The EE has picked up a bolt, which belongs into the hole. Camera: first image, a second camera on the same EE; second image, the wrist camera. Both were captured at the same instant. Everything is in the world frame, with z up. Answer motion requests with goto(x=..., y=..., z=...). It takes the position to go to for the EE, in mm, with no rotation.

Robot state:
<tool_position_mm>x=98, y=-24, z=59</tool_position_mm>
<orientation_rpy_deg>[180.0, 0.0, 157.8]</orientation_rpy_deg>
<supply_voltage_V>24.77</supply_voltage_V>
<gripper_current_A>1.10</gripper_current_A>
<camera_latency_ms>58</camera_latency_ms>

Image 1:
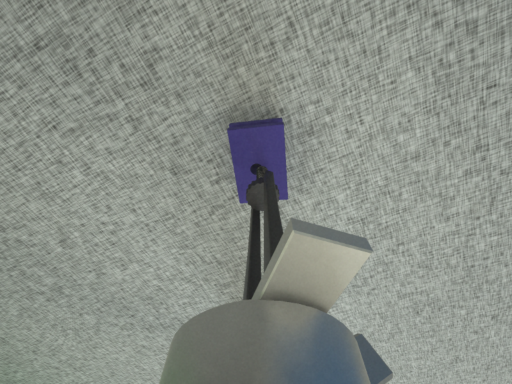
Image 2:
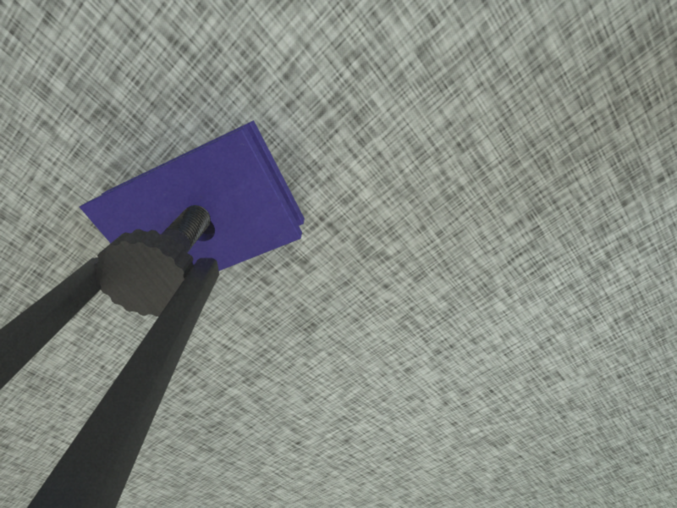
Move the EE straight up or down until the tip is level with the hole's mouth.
goto(x=98, y=-24, z=59)
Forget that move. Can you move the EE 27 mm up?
goto(x=98, y=-24, z=86)
